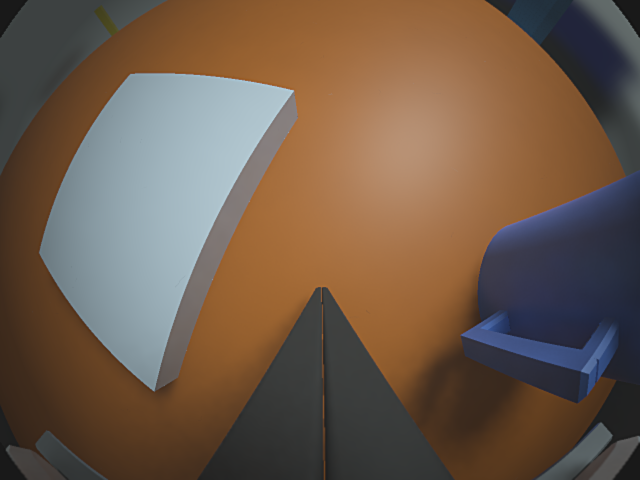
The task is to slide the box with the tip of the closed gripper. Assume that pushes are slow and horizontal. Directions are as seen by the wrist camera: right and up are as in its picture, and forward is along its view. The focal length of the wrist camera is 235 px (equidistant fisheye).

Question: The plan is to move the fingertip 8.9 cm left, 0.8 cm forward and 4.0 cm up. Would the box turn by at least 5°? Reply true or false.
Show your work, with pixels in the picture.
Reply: The push goes from [321, 290] to [167, 212].
In the picture, it goes mostly left.
The center of mass is at [125, 189]. Projected to the push's height, it's at [130, 192].
The push's line passes through the center of mass.
Pushing left, through the center of mass, slides it with almost no turn.
Answer: false

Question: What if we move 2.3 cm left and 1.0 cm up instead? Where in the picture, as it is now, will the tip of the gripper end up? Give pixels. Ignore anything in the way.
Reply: [271, 269]
